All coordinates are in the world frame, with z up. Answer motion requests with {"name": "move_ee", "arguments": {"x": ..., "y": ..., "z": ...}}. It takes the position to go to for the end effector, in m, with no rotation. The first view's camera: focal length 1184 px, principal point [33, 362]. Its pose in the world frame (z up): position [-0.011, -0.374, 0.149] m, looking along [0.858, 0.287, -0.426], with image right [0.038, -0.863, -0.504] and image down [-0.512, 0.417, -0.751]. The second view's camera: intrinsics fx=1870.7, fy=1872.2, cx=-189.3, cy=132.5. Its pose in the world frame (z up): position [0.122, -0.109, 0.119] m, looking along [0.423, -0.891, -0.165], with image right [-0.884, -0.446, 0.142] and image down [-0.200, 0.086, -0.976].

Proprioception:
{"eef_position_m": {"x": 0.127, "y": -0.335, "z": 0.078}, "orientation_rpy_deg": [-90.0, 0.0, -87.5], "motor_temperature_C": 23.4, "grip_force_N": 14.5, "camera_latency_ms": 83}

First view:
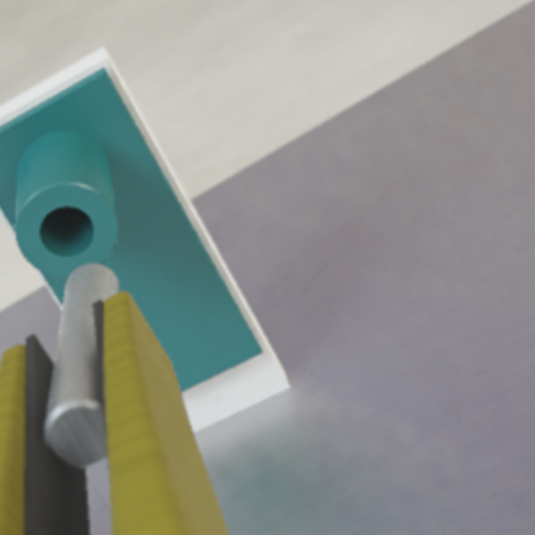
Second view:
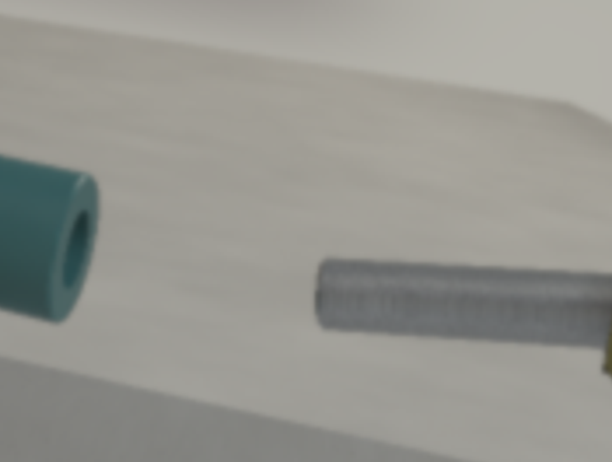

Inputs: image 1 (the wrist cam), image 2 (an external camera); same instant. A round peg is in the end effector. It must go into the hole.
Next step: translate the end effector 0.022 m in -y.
{"name": "move_ee", "arguments": {"x": 0.127, "y": -0.357, "z": 0.078}}
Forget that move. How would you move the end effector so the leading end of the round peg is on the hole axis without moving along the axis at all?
{"name": "move_ee", "arguments": {"x": 0.127, "y": -0.331, "z": 0.077}}
